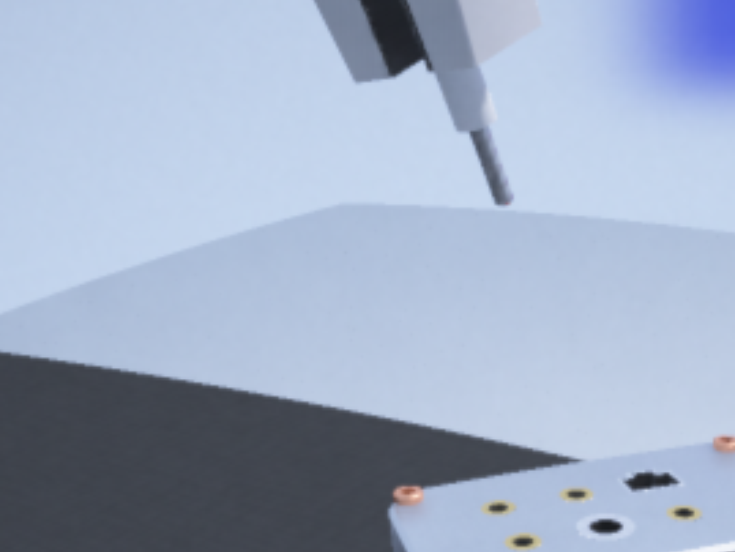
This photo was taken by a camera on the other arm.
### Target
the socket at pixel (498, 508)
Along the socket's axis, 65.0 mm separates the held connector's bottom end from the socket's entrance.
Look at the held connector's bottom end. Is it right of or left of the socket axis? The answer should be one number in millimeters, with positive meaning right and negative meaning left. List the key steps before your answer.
Bottom at (505, 203), socket at (498, 508)
Gap along the axis ≈ 65.0 mm
Pushed straight in, it lands at (521, 495)
Its miss has a component of 23.4 px right
Scale that way ≈ 4.59 px/mm
Offset = 23.4 / 4.59 = 5.1 mm
Final answer: 5.1
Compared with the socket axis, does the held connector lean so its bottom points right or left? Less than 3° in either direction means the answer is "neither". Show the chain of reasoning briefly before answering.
Bottom at (505, 203)
20 mm back along its center line: (473, 114)
If it were straight, that would be at (499, 105)
The difference has a component of 26.8 px left
At about 5.26 px/mm, that's 26.8 / 5.26 = 5.1 mm
Its upper end leans asin(5.1 / 20) = 15° that way, so its bottom points right
Final answer: Right
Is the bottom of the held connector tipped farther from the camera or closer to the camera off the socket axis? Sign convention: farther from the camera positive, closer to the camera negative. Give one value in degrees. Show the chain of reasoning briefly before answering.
If it were straight, the held connector would be seen about 81° from end-on
It's seen about 68° from end-on
Its upper end leans 81 - 68 = 13° closer to the camera, so its bottom points farther from the camera
Final answer: 13
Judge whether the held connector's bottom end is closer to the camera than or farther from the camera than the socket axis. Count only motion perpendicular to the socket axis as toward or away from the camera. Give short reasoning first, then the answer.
Bottom at (505, 203), socket at (498, 508)
Gap along the axis ≈ 65.0 mm
Pushed straight in, it lands at (521, 495)
Its miss has a component of 11.3 px farther from the camera
Scale that way ≈ 1.93 px/mm
Offset = 11.3 / 1.93 = 5.9 mm
Final answer: Farther
